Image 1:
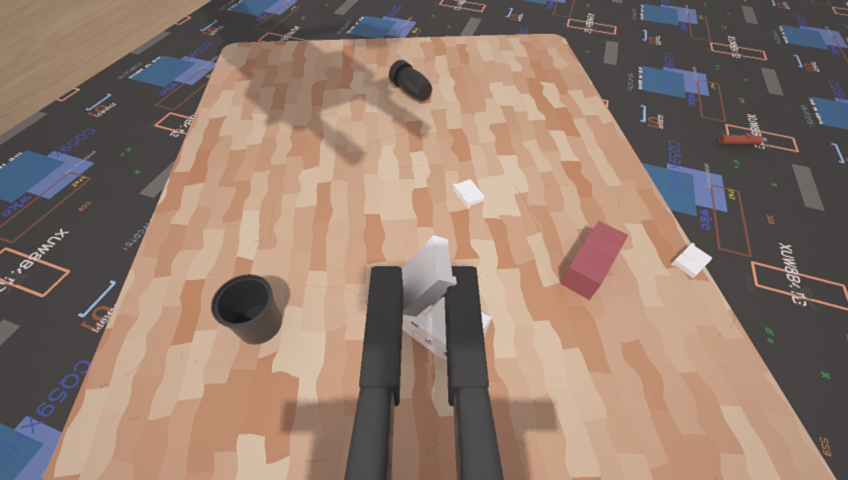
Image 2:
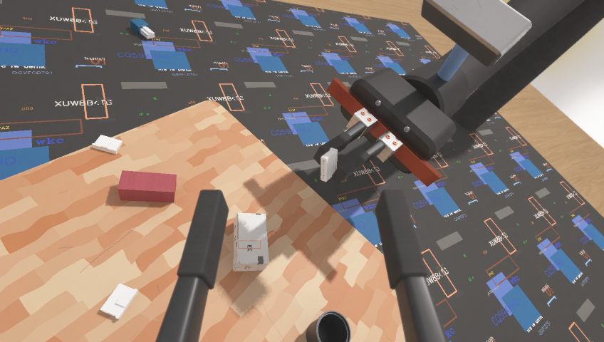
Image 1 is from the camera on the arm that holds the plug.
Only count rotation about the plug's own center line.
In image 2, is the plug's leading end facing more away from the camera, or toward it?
Toward
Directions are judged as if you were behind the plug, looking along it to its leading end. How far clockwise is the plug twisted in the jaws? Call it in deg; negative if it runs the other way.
30
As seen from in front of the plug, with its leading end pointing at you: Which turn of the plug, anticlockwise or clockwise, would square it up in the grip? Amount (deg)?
30° clockwise
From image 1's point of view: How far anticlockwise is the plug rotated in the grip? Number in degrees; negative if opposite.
-30
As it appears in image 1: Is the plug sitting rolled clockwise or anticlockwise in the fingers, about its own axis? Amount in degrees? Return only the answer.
30° clockwise
